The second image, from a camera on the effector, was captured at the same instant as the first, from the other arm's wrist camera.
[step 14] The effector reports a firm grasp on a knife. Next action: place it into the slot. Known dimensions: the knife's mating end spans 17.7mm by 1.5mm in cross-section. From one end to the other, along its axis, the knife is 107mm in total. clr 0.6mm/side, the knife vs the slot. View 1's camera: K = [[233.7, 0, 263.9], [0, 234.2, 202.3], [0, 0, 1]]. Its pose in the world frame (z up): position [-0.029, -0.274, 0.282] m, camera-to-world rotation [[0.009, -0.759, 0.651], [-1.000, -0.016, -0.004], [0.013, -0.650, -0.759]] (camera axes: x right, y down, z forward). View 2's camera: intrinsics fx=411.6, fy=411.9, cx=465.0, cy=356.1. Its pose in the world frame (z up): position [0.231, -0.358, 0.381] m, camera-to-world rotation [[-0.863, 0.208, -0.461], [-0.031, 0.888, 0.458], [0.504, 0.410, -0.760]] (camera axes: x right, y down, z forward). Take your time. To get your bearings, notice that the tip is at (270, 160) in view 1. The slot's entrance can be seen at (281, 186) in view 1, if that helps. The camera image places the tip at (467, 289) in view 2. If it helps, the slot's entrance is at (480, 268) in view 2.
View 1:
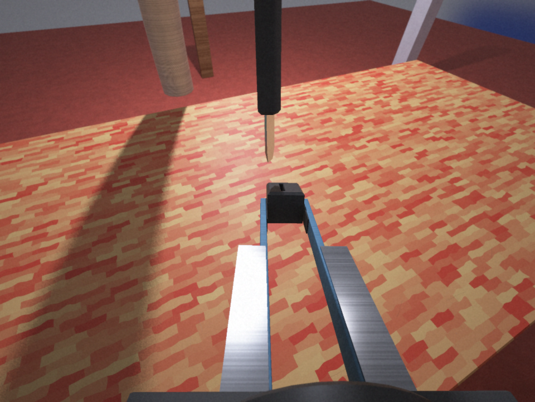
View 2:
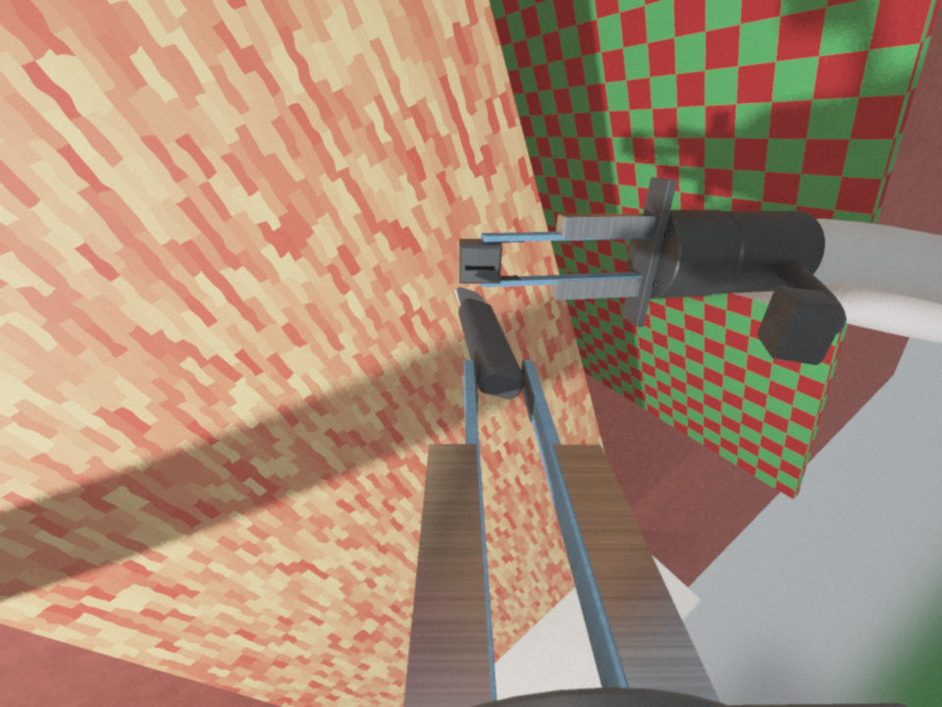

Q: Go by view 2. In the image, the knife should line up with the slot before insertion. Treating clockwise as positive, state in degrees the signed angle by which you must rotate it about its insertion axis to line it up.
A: -19°

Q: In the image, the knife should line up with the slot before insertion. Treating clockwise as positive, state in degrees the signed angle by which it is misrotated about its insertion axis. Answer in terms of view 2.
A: +19°

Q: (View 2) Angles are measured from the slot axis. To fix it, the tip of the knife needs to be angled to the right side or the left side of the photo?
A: It needs to be angled to the right side.

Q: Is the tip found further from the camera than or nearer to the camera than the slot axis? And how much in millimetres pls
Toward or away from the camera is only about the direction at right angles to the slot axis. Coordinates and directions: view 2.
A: 7.4 mm further

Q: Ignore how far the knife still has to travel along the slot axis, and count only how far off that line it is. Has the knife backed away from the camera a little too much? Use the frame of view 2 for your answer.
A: Yes

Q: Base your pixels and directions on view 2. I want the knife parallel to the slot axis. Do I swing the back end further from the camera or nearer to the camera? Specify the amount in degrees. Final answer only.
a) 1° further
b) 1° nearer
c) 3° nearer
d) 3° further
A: c

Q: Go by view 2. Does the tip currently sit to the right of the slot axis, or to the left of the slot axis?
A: left

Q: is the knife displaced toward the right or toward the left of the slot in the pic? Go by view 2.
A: toward the left

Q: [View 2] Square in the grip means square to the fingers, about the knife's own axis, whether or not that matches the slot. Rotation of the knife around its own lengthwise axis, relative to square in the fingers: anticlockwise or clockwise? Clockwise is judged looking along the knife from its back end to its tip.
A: clockwise

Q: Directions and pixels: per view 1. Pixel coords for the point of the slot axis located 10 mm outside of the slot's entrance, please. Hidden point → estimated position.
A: (282, 173)

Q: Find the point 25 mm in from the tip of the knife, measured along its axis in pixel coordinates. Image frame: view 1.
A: (269, 124)

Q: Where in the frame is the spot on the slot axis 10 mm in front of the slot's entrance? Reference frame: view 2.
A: (480, 272)

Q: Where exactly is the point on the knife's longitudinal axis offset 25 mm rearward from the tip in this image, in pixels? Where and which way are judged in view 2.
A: (473, 305)

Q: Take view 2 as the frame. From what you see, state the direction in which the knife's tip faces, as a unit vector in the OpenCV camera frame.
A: [-0.12, -0.49, 0.86]

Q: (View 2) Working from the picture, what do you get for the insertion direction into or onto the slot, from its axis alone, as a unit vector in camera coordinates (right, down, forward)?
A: [-0.02, -0.46, 0.89]

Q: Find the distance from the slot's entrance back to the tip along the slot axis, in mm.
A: 17.4

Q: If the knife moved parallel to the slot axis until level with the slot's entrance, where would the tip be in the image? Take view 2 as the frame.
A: (466, 281)

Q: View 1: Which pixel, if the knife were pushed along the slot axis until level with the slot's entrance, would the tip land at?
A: (269, 183)

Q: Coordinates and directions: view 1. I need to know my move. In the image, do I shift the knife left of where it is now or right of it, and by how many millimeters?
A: Right of it, 9.2 mm

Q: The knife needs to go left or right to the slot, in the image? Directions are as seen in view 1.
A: Right
